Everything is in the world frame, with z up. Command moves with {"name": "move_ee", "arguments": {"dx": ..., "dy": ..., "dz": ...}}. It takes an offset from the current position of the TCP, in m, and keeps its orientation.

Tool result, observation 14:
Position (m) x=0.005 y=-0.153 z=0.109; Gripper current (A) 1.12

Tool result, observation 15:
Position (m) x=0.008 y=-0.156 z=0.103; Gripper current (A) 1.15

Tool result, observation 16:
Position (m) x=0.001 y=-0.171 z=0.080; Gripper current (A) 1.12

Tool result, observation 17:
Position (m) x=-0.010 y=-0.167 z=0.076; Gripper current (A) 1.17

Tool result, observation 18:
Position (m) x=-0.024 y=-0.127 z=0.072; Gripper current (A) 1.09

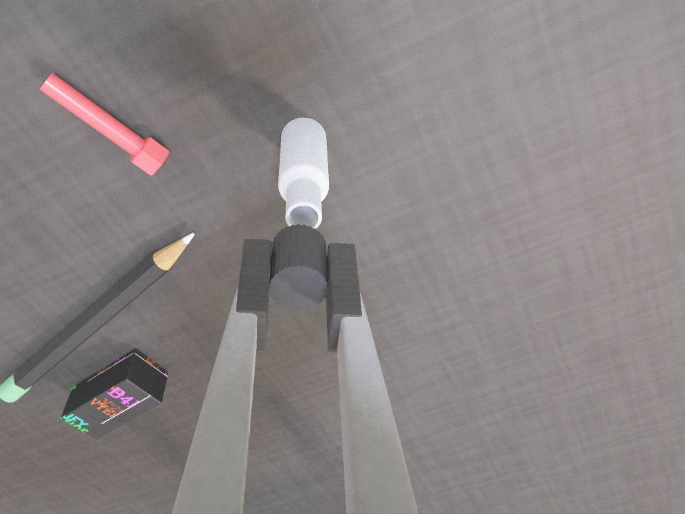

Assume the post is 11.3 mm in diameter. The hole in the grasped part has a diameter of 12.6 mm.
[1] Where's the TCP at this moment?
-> x=-0.024 y=-0.127 z=0.072
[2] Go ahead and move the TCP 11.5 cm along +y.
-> {"name": "move_ee", "arguments": {"dx": 0.000, "dy": 0.115, "dz": 0.000}}
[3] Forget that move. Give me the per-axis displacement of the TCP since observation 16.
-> x=-0.025 y=0.044 z=-0.008
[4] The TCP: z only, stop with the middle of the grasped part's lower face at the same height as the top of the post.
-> {"name": "move_ee", "arguments": {"dx": 0.000, "dy": 0.000, "dz": -0.013}}
